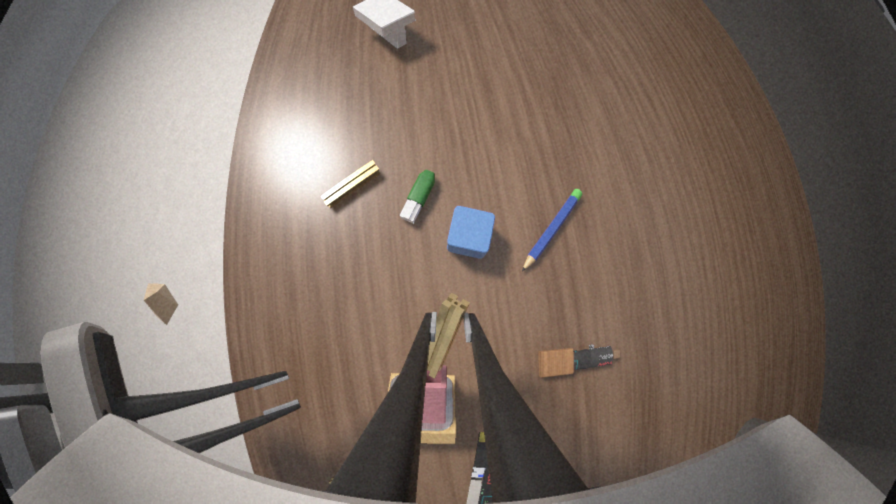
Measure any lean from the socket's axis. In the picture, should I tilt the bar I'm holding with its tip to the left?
No
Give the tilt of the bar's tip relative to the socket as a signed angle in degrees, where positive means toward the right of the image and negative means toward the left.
-13°
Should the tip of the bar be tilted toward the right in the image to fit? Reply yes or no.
yes
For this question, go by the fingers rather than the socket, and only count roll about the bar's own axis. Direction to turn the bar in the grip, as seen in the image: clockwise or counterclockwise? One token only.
counterclockwise
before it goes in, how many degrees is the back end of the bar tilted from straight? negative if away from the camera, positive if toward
+8°
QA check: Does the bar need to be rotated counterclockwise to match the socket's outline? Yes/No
Yes
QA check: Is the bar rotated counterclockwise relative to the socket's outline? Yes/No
No
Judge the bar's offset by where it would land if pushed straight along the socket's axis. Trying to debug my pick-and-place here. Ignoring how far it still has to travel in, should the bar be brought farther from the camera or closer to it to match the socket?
Farther
